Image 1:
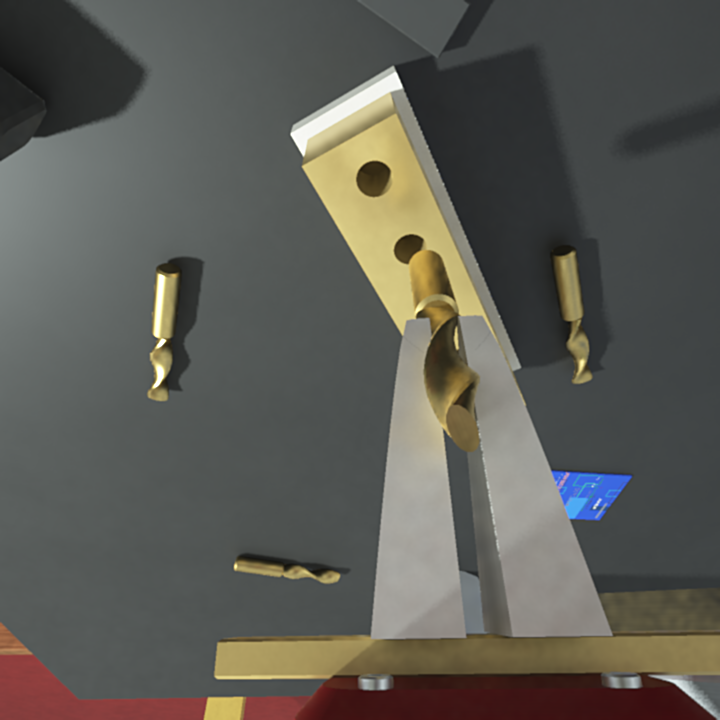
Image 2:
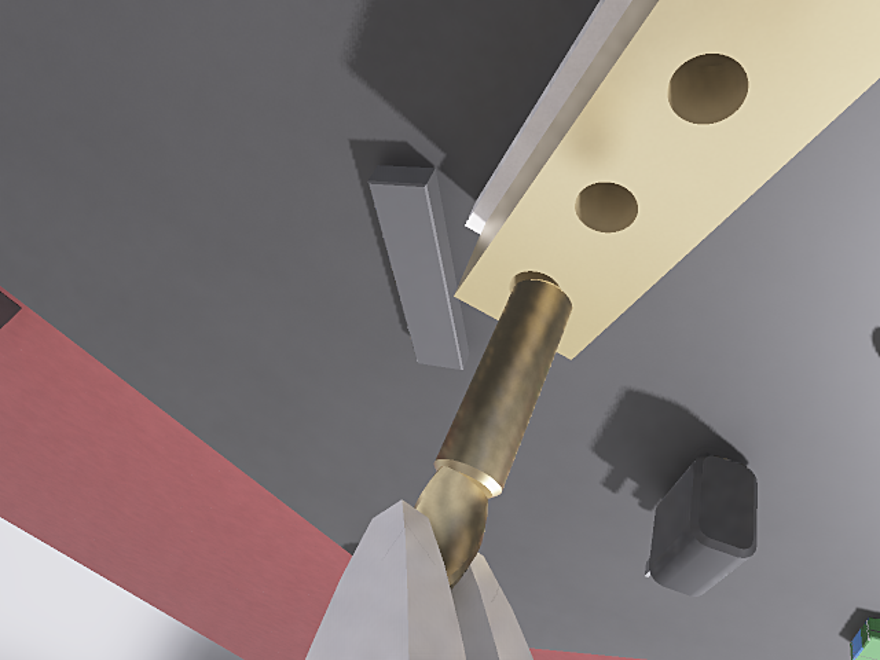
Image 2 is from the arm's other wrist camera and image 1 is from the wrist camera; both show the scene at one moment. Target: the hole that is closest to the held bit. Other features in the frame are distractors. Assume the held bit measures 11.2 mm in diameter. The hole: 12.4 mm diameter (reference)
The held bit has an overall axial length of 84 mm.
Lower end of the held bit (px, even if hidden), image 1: [426, 265]
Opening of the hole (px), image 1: [410, 249]
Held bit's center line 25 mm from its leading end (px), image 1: [432, 296]
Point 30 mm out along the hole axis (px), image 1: [419, 293]
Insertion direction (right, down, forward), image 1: [-0.02, -0.64, 0.77]
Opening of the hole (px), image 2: [606, 208]
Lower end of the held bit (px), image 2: [543, 295]
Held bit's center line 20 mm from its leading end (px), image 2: [505, 387]
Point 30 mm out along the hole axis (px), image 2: [579, 314]
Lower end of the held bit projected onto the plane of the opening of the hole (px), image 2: [569, 212]
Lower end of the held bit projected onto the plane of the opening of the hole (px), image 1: [417, 231]
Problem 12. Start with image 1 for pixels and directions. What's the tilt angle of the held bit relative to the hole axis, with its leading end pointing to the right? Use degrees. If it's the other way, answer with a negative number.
1
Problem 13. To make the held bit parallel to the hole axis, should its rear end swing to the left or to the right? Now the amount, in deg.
1° right
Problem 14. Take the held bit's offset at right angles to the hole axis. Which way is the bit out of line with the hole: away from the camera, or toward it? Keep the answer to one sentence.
It is out of line toward the camera.
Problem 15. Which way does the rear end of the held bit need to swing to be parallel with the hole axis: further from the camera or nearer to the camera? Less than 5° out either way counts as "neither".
Further
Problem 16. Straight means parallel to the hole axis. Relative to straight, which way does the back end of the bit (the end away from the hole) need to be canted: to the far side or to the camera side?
Far side
